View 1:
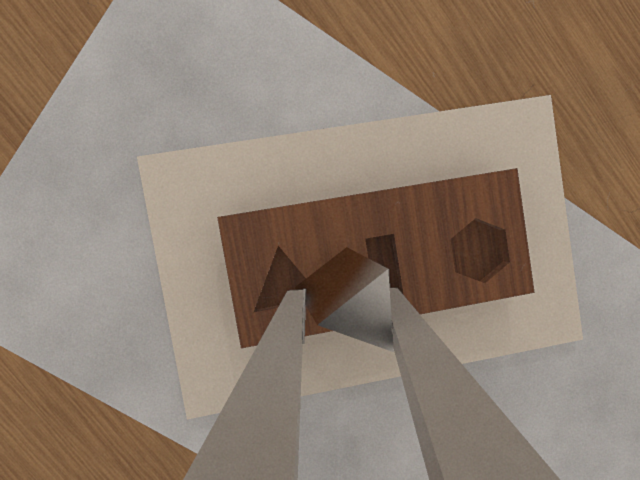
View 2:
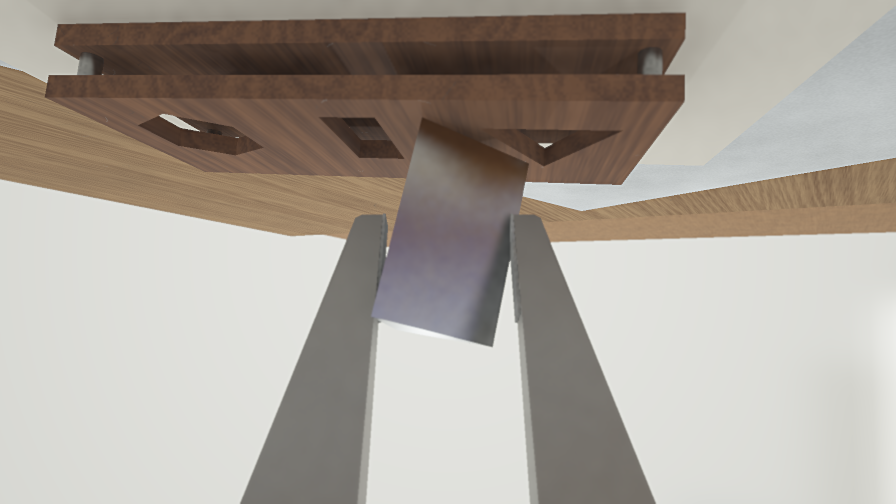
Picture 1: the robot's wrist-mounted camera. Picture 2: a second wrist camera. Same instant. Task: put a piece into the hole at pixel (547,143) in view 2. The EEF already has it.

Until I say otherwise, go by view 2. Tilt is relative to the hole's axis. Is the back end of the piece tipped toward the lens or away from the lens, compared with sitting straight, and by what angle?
Toward the lens, 7°
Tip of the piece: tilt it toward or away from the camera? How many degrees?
Toward, 7°
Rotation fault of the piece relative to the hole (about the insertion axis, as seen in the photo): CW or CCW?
CW
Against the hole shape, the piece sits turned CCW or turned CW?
CW
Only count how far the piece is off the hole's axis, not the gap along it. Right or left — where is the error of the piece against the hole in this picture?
Left
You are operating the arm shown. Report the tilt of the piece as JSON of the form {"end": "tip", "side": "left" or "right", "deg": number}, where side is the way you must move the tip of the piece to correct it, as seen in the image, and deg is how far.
{"end": "tip", "side": "left", "deg": 8}
